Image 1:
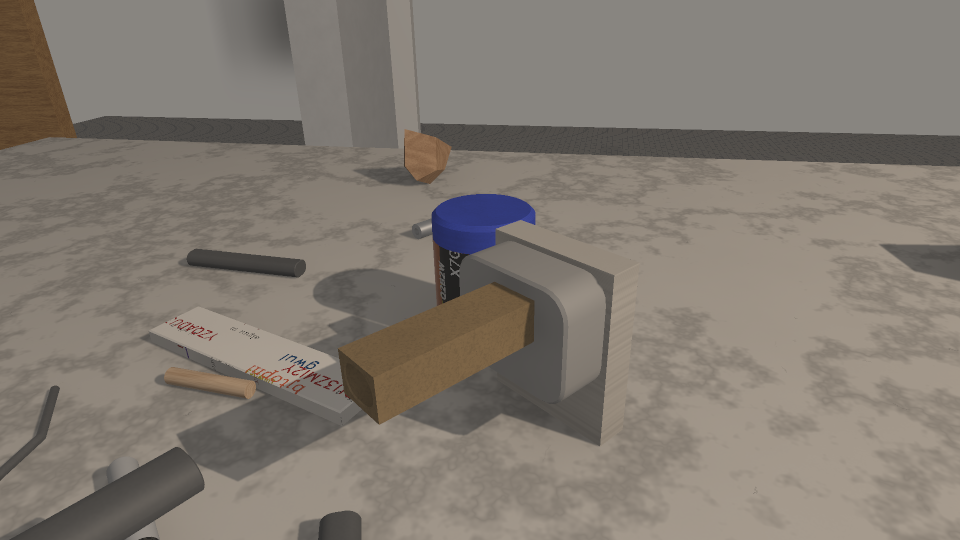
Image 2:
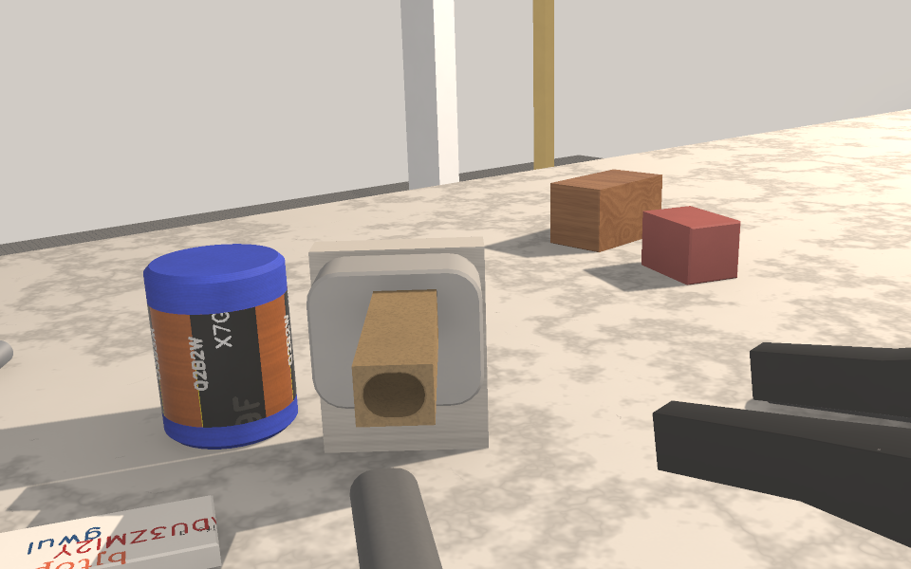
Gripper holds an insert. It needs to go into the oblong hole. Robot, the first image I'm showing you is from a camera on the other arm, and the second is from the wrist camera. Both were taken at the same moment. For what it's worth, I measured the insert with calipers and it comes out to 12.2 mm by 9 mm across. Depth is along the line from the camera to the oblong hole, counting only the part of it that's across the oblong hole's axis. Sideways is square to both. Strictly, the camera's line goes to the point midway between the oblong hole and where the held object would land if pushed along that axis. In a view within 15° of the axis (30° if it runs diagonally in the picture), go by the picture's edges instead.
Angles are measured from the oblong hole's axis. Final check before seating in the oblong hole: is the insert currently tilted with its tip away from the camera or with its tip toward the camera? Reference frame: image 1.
It is tilted with its tip 8° away from the camera.

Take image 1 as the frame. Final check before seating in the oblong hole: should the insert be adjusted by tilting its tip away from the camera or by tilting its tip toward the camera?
It should be adjusted by tilting its tip 8° toward the camera.

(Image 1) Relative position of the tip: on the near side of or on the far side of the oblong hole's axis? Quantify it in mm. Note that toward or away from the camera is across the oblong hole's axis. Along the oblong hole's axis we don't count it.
0.9 mm to the near side

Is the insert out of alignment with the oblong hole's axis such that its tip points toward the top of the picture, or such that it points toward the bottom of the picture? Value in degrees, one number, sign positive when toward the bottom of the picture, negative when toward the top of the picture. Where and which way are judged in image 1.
-6

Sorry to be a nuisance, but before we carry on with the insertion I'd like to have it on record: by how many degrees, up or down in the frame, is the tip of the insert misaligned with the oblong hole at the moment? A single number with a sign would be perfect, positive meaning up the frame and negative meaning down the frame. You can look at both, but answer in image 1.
+6°

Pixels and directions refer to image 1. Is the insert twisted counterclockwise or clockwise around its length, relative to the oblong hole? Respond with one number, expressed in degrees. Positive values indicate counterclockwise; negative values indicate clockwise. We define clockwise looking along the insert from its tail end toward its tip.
-2

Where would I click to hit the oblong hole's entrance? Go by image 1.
x=358, y=385

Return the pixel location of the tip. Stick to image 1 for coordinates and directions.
x=190, y=467

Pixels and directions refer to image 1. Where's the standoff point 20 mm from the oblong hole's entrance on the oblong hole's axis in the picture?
x=285, y=420

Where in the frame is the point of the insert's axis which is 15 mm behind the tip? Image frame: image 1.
x=117, y=511

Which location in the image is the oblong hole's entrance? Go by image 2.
x=393, y=396

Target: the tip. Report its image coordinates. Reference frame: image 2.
x=384, y=490

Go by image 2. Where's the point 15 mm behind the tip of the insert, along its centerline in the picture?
x=393, y=535

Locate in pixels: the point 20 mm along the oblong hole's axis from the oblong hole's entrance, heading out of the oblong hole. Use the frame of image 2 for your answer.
x=387, y=436

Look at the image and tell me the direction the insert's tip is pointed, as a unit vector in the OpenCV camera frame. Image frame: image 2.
[-0.17, -0.26, 0.95]

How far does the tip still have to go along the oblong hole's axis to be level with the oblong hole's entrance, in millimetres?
42.2 mm

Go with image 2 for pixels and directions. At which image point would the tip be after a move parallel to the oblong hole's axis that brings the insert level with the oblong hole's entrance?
x=397, y=394

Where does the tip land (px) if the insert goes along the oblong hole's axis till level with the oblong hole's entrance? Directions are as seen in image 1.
x=359, y=386

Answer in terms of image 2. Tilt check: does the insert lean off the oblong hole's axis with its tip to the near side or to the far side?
far side

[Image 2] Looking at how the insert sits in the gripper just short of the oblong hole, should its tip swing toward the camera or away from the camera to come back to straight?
Its tip should swing 3° toward the camera.

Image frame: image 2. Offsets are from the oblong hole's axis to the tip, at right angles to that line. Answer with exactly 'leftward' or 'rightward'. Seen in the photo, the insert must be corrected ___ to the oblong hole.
leftward

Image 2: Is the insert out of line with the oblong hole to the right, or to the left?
right
